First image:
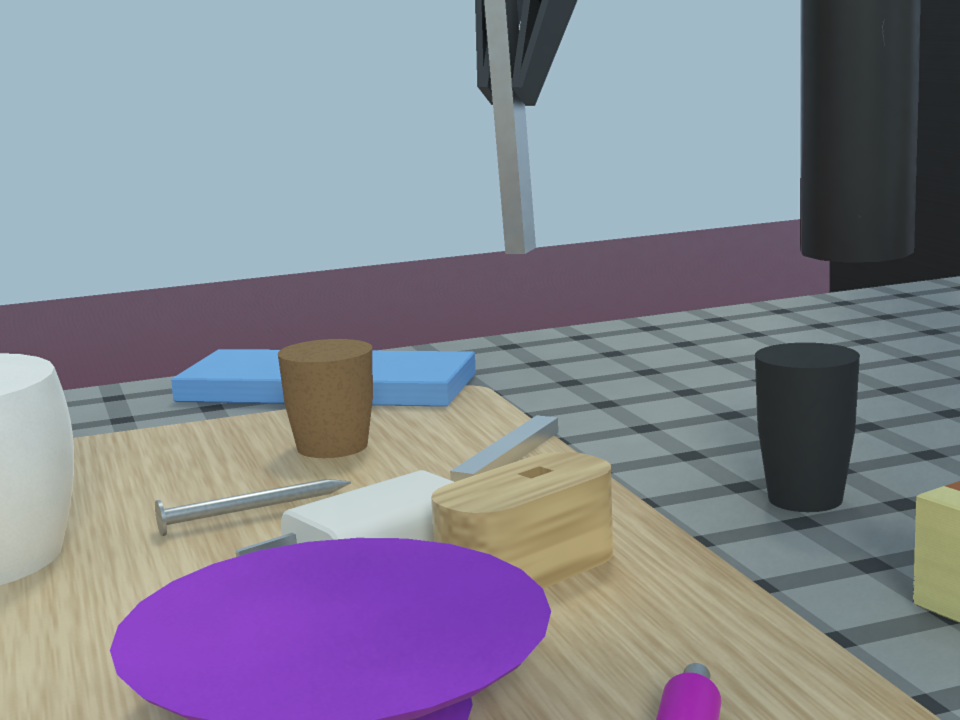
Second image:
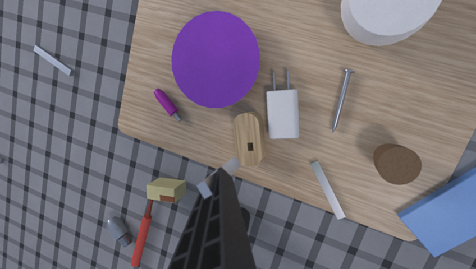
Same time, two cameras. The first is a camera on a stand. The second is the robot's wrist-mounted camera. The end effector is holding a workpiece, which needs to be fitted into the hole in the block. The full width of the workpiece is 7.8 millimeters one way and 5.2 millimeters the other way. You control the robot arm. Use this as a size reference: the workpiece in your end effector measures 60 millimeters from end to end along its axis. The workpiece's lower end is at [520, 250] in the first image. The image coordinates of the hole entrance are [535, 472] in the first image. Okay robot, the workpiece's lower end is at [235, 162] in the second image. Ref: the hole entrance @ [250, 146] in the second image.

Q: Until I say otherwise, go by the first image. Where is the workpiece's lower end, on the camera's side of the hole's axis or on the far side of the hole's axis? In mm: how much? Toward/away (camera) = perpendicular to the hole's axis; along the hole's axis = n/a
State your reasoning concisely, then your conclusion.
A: The first image: tip at [520, 250], hole at [535, 472]
The second image: tip at [235, 162], hole at [250, 146]
Let g be the gap along the axis, d the offset away from the first image's camera, and s the offset to the right in the first image
s ≈ -1.5 mm
In the first image it looks 54.2 mm out along the axis: 0.95 g + 0.33 d = 54.2
In the second image it looks 1.3 mm across the axis (down is positive): 0.98 d + 0.18 s = 1.3
Solving: g = 56.5 mm, d = 1.6 mm
=> far side, 1.6 mm
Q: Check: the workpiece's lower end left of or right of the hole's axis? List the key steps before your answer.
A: Tip at [520, 250], hole at [535, 472]
Gap along the axis ≈ 56.7 mm
Pushed straight in, it lands at [529, 470]
Its miss has a component of 5.8 px left
Scale that way ≈ 3.94 px/mm
Offset = 5.8 / 3.94 = 1.5 mm
=> left
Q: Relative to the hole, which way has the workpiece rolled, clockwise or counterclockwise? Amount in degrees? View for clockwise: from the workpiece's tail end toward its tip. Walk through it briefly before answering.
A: Across its tip, its midline runs from [511, 250] to [530, 250]
Matched to the hole, that would run from [513, 250] to [528, 251]
So it's rolled about 27° counterclockwise
=> counterclockwise, 27°
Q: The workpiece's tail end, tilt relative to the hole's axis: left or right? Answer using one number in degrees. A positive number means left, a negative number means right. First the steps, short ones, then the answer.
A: Tip at [520, 250]
50 mm back along its center line: [504, 42]
If it were straight, that would be at [512, 41]
The difference has a component of 8.3 px left
At about 4.24 px/mm, that's 8.3 / 4.24 = 2.0 mm
Its tail end leans asin(2.0 / 50) = 2° that way, so its tip points right
=> 2
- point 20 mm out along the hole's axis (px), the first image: [532, 396]
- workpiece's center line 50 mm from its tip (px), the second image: [211, 183]
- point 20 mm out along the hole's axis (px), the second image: [245, 151]
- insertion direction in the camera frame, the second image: [0.27, -0.16, 0.95]
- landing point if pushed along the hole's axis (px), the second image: [252, 146]
